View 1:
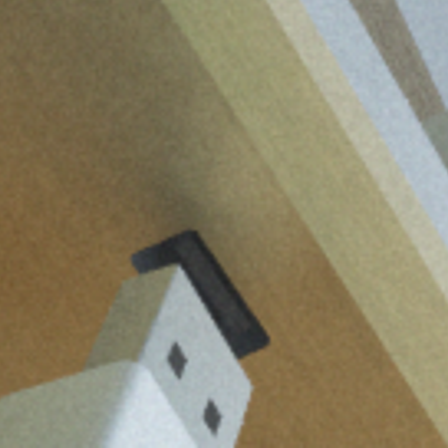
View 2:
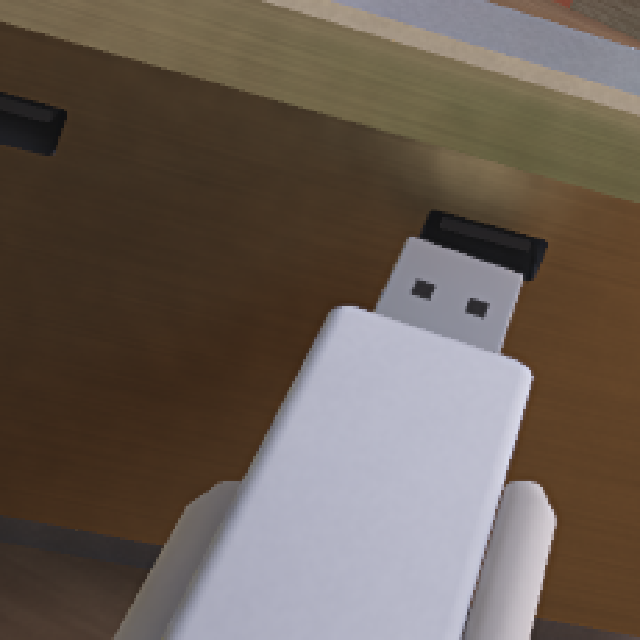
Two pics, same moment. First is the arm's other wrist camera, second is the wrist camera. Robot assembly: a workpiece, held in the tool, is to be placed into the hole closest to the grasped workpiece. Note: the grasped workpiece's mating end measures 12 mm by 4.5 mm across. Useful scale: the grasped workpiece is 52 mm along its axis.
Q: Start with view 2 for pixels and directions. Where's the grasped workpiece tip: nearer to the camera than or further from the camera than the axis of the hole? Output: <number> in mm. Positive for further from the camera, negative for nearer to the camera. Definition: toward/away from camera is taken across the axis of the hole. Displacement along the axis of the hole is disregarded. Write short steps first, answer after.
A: View 2: leading end at [460, 269], hole at [482, 246]
View 1: leading end at [189, 333], hole at [202, 301]
Let g be the gap along the axis, d the offset away from view 2's camera, and s the offset to the right in view 2
s ≈ -1.6 mm
In view 2 it looks 2.3 mm out along the axis: 0.59 g + 0.81 d + 0.01 s = 2.3
In view 1 it looks -0.6 mm across the axis (right is positive): -0.76 d + 0.65 s = -0.6
Solving: g = 4.7 mm, d = -0.6 mm
=> -0.6
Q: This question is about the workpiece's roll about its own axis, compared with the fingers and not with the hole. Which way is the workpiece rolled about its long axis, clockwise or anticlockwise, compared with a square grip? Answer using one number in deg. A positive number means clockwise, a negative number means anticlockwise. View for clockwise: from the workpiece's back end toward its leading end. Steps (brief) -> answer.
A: Across its leading end, its midline runs from [402, 249] to [517, 289]
Square in the fingers, that would run from [400, 269] to [521, 269]
So it's rolled about 25° clockwise
=> 25
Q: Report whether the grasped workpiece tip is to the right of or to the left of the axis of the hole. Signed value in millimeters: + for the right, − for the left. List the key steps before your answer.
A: Leading end at [460, 269], hole at [482, 246]
Gap along the axis ≈ 4.7 mm
Pushed straight in, it lands at [467, 240]
Its miss has a component of 15.6 px to the left
Scale that way ≈ 9.89 px/mm
Offset = 15.6 / 9.89 = 1.6 mm
=> -1.6
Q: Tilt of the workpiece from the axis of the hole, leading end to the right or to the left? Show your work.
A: Leading end at [460, 269]
30 mm back along its center line: [339, 578]
If it were straight, that would be at [396, 537]
The difference has a component of 48.0 px to the left
At about 14.15 px/mm, that's 48.0 / 14.15 = 3.4 mm
Its back end leans asin(3.4 / 30) = 7° that way, so its leading end points to the right
=> right
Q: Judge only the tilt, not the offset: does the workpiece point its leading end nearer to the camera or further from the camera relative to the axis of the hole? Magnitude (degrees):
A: nearer, 9°
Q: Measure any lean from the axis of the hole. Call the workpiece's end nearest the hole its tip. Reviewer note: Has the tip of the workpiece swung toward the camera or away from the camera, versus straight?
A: The tip has swung 9° toward the camera.
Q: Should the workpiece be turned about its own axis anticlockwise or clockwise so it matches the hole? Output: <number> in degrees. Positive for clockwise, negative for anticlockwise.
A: -1
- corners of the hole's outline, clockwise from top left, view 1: [126, 256], [194, 226], [274, 343], [209, 372]
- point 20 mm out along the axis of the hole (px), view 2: [450, 393]
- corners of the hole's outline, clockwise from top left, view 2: [430, 208], [550, 241], [532, 283], [412, 252]
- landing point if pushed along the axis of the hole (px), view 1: [195, 284]
